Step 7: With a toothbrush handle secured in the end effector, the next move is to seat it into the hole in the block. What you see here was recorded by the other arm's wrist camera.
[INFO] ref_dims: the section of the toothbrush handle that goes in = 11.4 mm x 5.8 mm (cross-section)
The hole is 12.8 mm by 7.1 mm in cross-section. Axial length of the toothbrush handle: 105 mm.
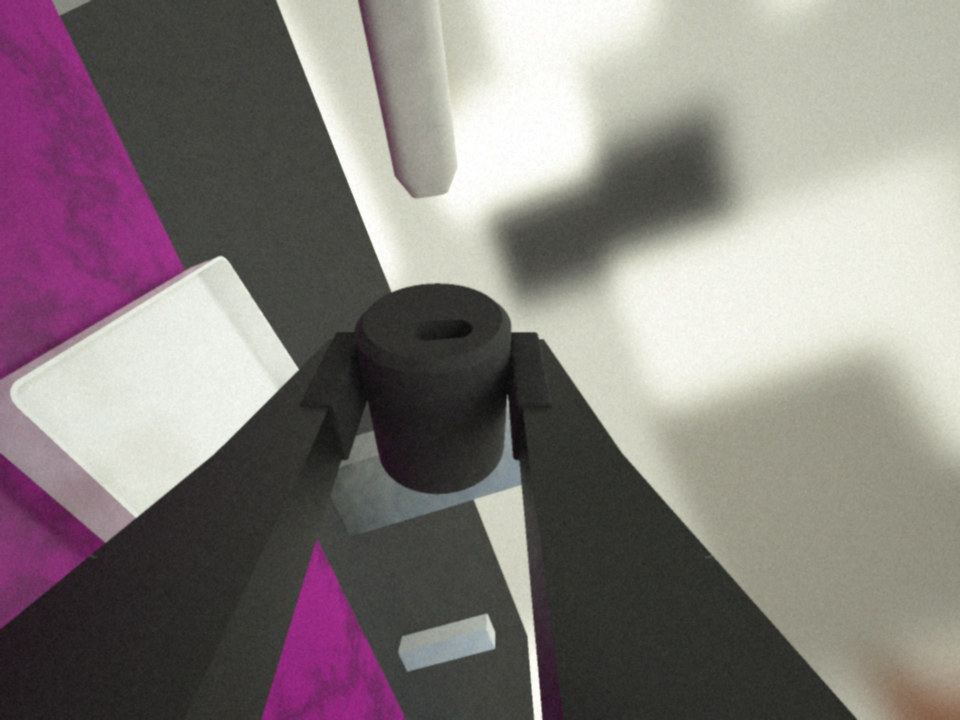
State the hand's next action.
Swing the toothbrush handle's back end 6° to the right, pivoting on its leading end. Shift the toothbrush handle 0.9 mm to the right and 5.7 mm toward the viewer. Then push it straight in.

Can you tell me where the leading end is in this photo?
(430, 193)

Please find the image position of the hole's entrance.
(442, 329)

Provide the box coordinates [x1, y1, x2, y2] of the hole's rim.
[412, 319, 472, 340]

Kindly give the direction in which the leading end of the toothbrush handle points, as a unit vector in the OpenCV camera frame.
[0.10, 0.78, 0.62]

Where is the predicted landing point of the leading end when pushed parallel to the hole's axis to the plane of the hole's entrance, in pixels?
(437, 315)
